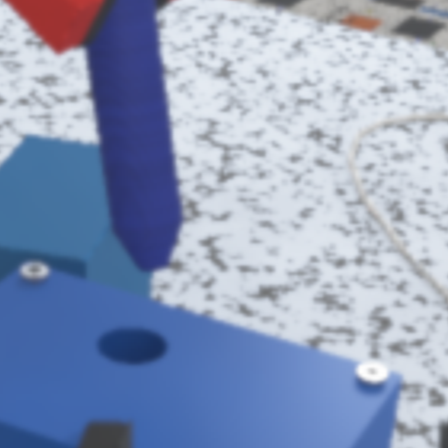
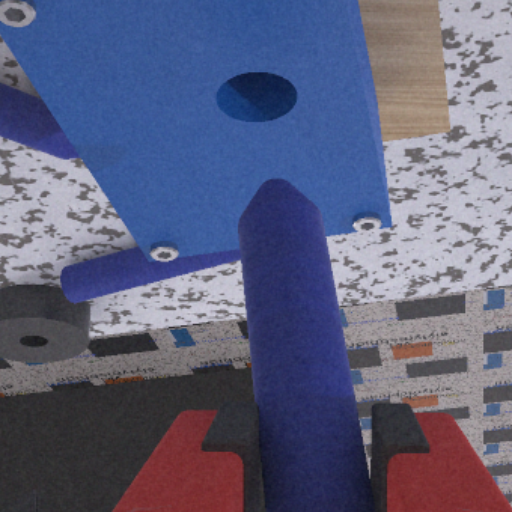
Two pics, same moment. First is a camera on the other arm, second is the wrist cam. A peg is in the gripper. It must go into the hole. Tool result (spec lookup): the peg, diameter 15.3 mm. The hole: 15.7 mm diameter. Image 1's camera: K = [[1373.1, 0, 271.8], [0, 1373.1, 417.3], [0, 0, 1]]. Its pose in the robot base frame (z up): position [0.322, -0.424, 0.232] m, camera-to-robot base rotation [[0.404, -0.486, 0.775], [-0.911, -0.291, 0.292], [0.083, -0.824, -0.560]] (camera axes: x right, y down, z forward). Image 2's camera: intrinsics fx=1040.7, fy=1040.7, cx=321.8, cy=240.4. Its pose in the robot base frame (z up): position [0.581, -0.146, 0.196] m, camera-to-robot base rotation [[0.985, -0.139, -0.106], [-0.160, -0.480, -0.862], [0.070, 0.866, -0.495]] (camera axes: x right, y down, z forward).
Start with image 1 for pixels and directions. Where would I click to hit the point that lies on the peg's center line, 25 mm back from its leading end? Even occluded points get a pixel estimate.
(137, 151)
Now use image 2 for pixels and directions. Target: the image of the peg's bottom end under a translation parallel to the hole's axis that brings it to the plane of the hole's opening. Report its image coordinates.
(271, 106)
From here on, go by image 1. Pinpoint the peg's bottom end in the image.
(153, 267)
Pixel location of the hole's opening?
(132, 345)
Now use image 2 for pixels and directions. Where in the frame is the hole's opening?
(256, 97)
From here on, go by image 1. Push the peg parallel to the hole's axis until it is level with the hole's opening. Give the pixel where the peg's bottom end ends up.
(150, 345)
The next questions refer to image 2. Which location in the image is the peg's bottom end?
(275, 191)
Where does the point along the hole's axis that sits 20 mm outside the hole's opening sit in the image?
(261, 185)
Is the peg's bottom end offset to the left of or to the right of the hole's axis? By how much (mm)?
3 mm right
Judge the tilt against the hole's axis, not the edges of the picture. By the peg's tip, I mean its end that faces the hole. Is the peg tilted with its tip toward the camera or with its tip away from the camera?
It's tilted 14.9° with its tip away from the camera.
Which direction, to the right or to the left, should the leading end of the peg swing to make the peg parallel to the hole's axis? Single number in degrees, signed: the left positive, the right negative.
-3.1
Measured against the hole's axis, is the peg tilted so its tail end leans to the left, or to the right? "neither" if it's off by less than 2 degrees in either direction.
right
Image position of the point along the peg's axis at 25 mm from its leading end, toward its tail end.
(289, 290)
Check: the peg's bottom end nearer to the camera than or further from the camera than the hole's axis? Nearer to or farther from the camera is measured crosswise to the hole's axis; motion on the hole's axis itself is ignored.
further
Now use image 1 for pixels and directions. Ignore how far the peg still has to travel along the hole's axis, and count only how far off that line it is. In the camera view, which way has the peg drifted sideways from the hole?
To the right
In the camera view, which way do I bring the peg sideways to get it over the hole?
To the left
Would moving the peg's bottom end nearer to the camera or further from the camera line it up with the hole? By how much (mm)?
0 mm
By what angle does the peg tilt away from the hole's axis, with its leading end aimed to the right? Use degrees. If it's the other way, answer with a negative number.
9.8
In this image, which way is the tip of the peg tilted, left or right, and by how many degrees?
Right, 9.8 degrees
